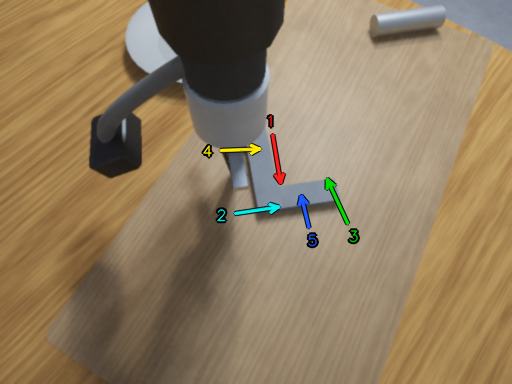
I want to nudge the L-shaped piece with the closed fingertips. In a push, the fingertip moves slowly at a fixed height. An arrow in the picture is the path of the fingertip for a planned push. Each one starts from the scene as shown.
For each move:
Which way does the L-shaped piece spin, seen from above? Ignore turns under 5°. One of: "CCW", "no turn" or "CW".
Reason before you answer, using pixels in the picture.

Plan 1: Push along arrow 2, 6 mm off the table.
Center of mass: (279, 178)
Path: (235, 213) to (278, 207)
Looking along the push, its line passes 33 mm right of the center of mass.
Pushing on the right turns it counterclockwise.
Answer: CCW

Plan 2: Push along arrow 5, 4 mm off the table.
Center of mass: (279, 178)
Path: (308, 227) to (301, 196)
Looking along the push, its line passes 20 mm right of the center of mass.
Pushing on the right turns it counterclockwise.
Answer: CCW

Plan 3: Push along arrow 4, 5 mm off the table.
Center of mass: (279, 178)
Path: (221, 150) to (259, 148)
Looking along the push, its line passes 39 mm left of the center of mass.
Pushing on the left turns it clockwise.
Answer: CW
